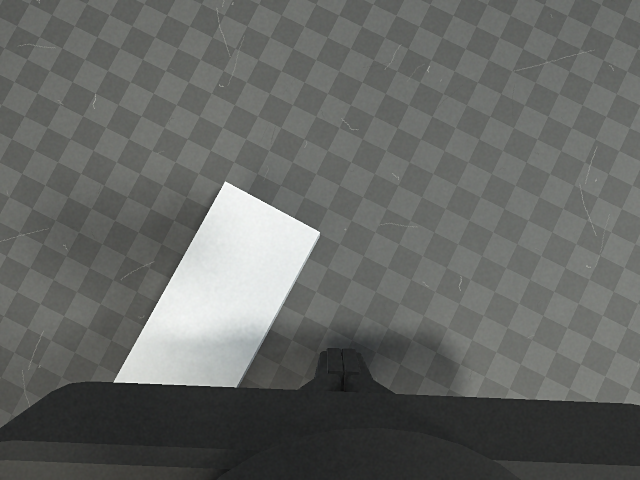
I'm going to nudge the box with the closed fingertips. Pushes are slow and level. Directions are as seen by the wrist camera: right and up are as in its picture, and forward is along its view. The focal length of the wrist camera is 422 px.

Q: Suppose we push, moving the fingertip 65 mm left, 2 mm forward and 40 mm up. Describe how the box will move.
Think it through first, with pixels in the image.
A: The push goes from (339, 380) to (173, 275).
In the image, it goes mostly left.
The center of mass is at (213, 324).
The push's line passes above the center of mass.
Pushing left, above the center of mass, turns it counterclockwise.
Answer: It slides, and turns counterclockwise by about 25° (seen from above).
